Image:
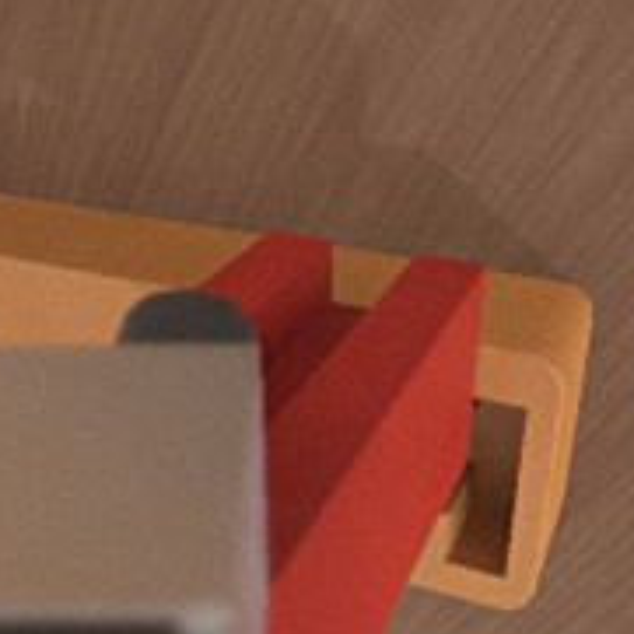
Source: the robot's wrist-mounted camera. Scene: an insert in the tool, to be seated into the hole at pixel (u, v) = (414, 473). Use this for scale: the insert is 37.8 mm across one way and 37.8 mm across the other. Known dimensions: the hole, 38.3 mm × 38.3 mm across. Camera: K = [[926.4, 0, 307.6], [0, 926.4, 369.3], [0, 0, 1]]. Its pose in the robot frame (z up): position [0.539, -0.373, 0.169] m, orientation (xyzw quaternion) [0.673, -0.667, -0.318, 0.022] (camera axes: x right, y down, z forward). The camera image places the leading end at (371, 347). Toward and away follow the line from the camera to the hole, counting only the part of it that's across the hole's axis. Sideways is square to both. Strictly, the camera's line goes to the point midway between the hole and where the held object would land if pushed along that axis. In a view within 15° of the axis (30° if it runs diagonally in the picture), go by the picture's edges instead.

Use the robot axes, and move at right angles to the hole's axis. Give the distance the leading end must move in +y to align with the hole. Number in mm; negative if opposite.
-6
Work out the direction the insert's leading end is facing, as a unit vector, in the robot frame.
[0.00, 0.00, -1.00]
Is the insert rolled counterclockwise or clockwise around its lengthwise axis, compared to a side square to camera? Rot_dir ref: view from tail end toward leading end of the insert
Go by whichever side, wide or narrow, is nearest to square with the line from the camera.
Counterclockwise
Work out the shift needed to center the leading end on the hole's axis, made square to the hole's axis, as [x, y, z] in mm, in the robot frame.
[-26.6, -6.3, 0.0]
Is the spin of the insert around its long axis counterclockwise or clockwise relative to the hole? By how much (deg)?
0°
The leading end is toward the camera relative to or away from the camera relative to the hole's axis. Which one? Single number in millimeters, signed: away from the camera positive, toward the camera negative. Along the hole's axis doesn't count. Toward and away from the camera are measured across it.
-20
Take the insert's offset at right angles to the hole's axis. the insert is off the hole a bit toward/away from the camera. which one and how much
toward, 20 mm
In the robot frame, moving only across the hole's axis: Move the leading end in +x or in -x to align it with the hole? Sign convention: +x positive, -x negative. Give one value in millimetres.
-27
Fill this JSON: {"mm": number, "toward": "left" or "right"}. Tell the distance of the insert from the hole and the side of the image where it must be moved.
{"mm": 19, "toward": "right"}
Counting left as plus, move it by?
-19 mm
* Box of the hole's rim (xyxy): [320, 369, 527, 573]
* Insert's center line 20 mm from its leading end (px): (327, 401)
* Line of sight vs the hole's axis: 39°
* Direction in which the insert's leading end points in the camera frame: [0.40, -0.45, 0.80]
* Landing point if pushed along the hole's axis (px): (374, 343)
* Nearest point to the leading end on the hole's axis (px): (411, 478)
